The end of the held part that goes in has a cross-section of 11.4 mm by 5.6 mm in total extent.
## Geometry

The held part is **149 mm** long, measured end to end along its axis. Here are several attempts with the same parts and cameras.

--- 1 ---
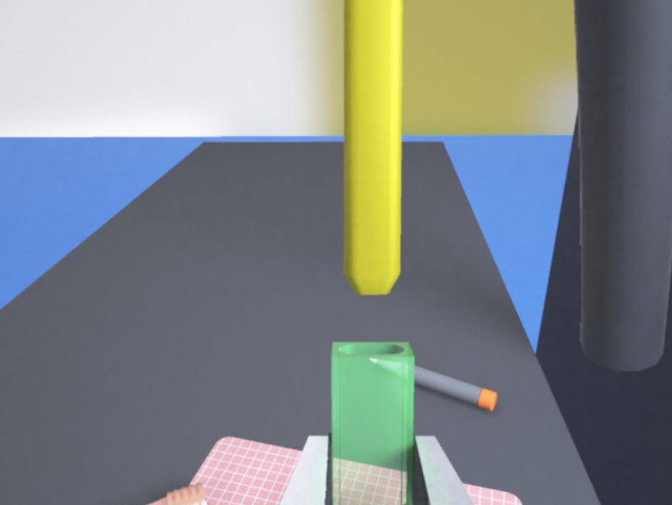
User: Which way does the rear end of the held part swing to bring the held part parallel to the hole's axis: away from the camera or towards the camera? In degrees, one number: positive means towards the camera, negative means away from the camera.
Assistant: 0
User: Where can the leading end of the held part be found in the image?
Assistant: (371, 292)
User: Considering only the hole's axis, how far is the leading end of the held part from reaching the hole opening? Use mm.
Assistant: 10 mm

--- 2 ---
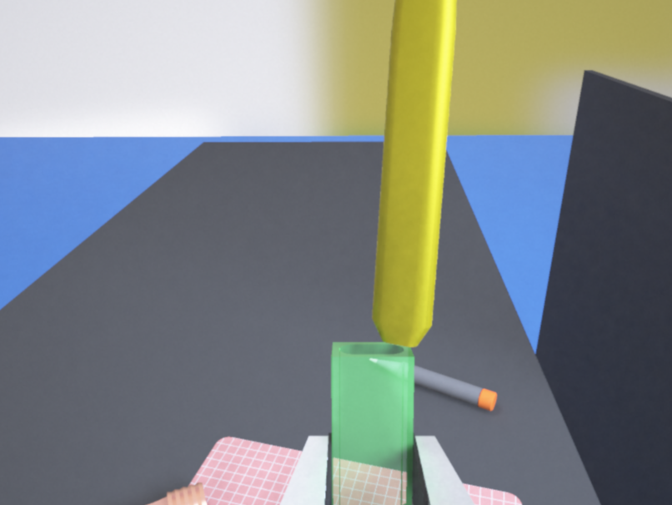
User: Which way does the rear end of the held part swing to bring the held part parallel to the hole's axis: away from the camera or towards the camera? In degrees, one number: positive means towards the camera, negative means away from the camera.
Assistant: 0
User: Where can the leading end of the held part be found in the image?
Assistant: (399, 342)
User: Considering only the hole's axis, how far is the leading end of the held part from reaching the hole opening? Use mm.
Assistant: 2 mm

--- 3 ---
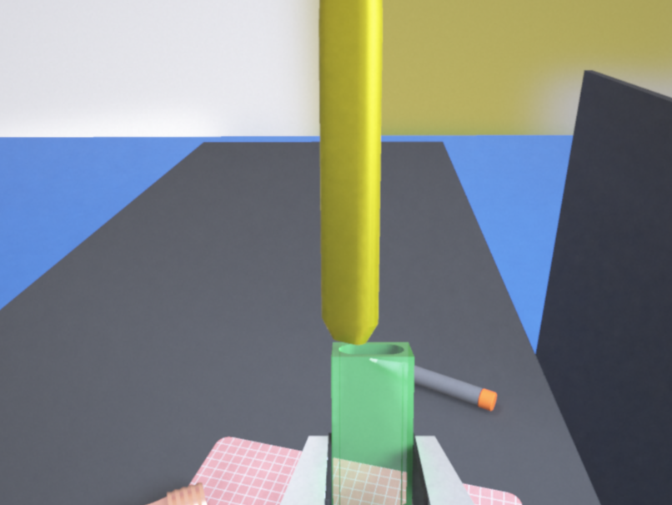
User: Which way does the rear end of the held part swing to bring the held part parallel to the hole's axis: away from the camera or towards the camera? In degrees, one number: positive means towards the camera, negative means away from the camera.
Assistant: -6
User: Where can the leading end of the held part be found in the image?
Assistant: (349, 339)
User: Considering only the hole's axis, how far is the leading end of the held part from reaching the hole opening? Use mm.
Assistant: 3 mm
